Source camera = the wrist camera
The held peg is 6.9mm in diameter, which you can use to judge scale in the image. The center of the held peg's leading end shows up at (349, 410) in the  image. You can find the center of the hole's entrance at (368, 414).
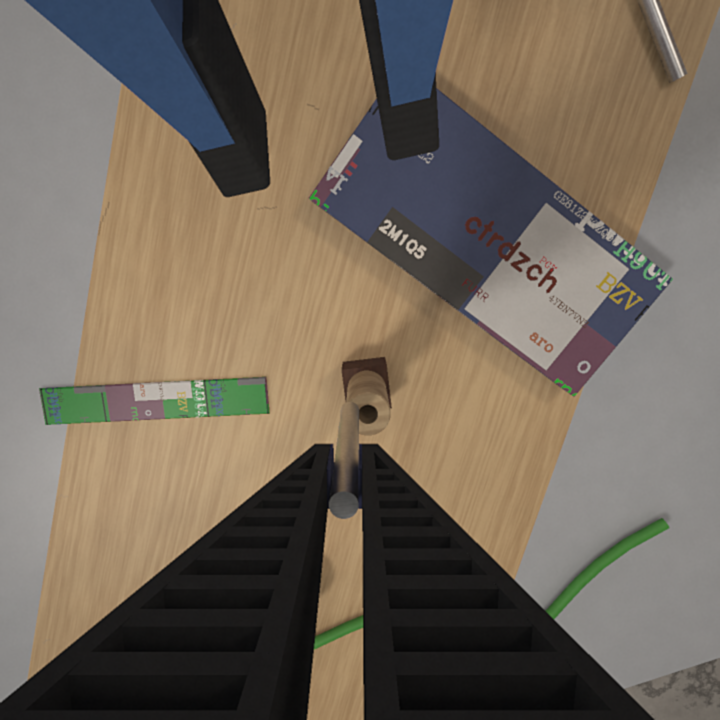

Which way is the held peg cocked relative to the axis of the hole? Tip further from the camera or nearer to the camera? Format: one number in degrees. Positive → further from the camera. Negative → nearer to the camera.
0
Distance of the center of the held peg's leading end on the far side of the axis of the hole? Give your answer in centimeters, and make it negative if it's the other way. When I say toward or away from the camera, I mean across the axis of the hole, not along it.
-0.18
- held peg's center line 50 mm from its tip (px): (346, 461)
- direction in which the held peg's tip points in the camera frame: [0.00, -0.19, 0.98]
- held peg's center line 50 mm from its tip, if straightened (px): (346, 462)
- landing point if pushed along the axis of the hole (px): (350, 409)
